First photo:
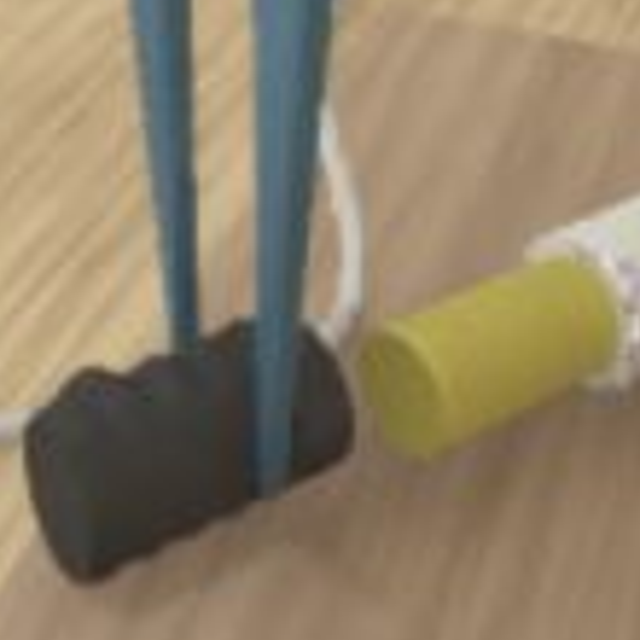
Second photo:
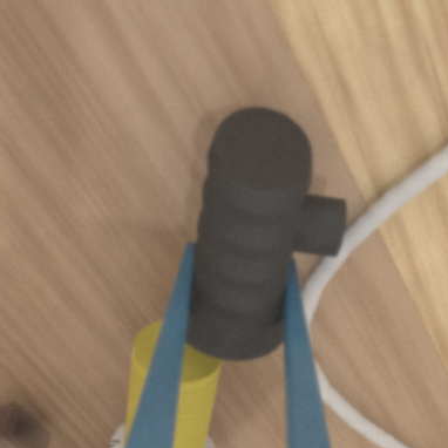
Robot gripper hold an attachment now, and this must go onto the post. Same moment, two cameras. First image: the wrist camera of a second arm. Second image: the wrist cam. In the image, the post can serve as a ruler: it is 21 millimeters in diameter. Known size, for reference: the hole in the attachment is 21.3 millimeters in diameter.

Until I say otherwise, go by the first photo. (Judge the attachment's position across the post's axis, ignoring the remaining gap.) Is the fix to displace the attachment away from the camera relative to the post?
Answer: No
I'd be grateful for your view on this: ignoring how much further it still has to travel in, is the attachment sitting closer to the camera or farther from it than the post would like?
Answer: farther
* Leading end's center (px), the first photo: (303, 387)
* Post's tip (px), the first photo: (401, 394)
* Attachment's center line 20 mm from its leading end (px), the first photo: (196, 436)
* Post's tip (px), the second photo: (178, 349)
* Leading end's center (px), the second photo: (229, 320)
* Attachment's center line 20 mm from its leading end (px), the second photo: (242, 249)
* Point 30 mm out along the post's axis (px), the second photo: (192, 247)
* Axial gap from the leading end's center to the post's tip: 0.0111 m
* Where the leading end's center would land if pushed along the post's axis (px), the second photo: (222, 354)
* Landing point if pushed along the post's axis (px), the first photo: (359, 362)
